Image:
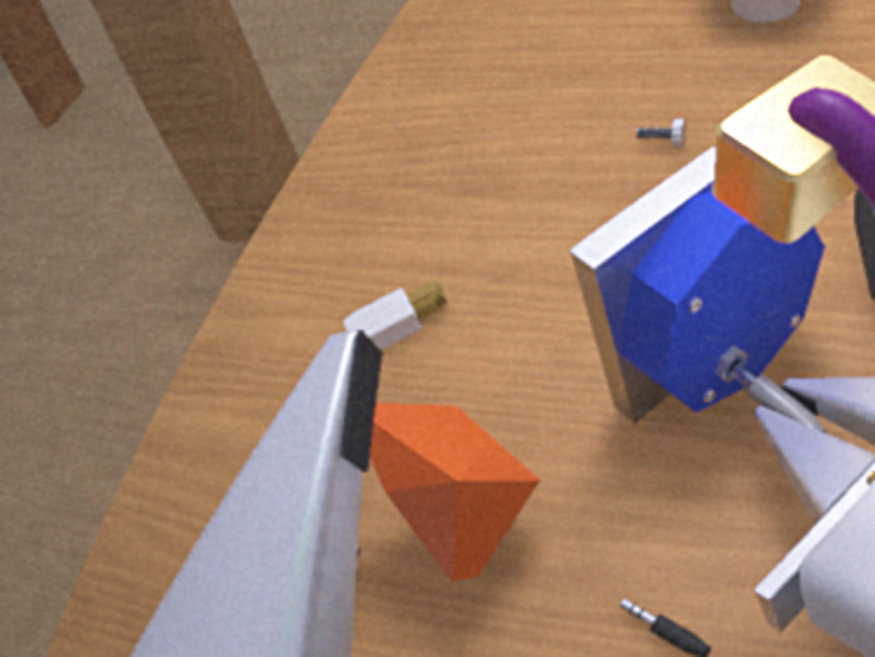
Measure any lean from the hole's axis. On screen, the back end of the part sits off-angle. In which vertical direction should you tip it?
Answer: Up

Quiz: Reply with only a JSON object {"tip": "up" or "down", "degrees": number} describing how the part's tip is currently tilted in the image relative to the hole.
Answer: {"tip": "up", "degrees": 3}
